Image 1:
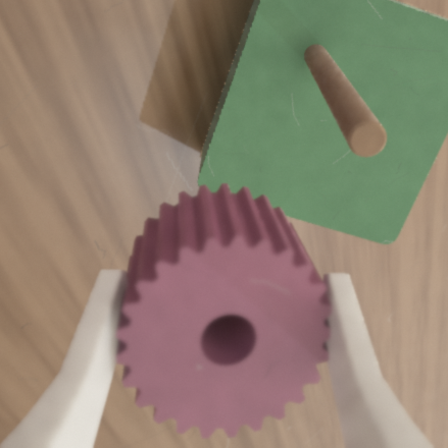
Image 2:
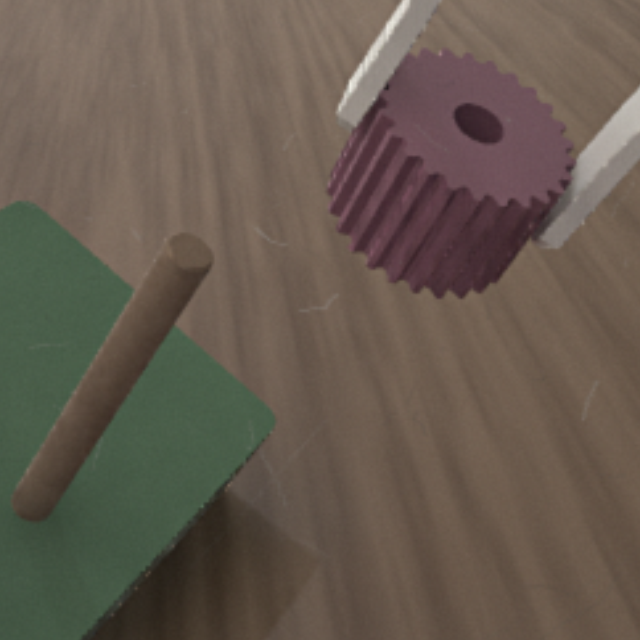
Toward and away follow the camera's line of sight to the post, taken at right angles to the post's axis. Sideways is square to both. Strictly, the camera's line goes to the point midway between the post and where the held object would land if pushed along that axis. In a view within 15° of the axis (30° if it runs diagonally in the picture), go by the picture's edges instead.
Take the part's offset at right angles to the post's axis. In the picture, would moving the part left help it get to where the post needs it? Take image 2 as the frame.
Yes

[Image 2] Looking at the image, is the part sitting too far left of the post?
No

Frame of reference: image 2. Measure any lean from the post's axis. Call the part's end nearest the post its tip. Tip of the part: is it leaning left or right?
Right.

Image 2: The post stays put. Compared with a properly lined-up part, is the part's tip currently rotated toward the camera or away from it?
The tip is rotated 9° away from the camera.

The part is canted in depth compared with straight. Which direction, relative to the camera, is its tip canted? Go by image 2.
Away from the camera

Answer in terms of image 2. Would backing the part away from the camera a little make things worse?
Yes
